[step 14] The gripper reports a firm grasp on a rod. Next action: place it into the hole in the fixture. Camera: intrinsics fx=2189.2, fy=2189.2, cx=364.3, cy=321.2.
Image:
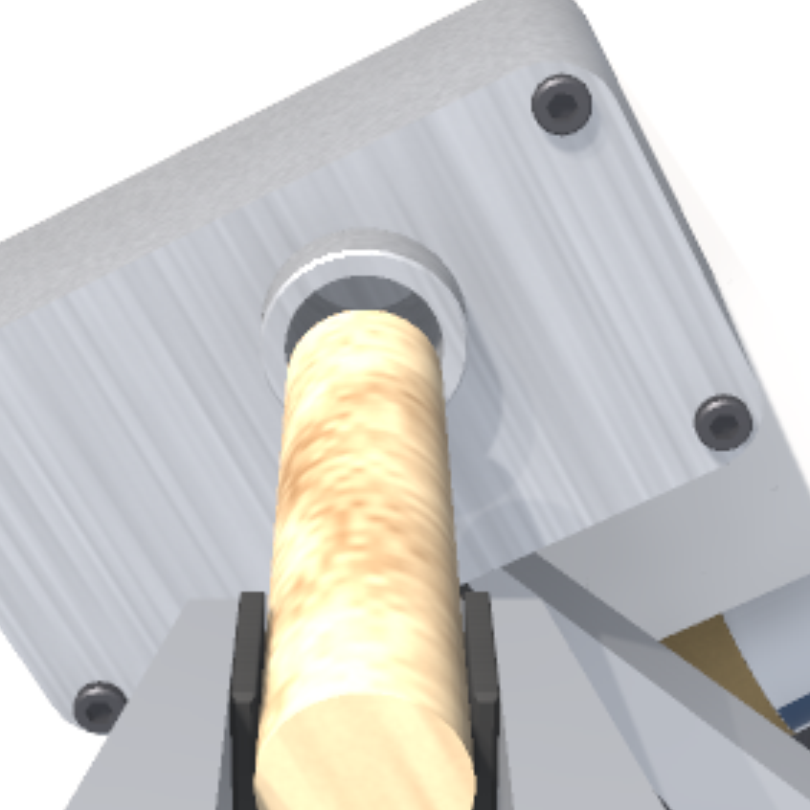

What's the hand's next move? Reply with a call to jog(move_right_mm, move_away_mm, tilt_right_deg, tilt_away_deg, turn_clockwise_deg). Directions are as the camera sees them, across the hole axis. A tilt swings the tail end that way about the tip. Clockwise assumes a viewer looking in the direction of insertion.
jog(0.0, 0.0, 0, 0, 0)
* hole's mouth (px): [364, 349]
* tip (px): [364, 381]
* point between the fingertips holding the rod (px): [364, 648]
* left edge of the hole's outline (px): [284, 349]
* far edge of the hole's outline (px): [364, 421]
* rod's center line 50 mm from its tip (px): [364, 620]
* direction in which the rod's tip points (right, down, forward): [0.00, -0.39, 0.92]
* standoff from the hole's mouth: 9 mm
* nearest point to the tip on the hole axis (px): [364, 381]
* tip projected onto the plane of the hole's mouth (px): [364, 349]
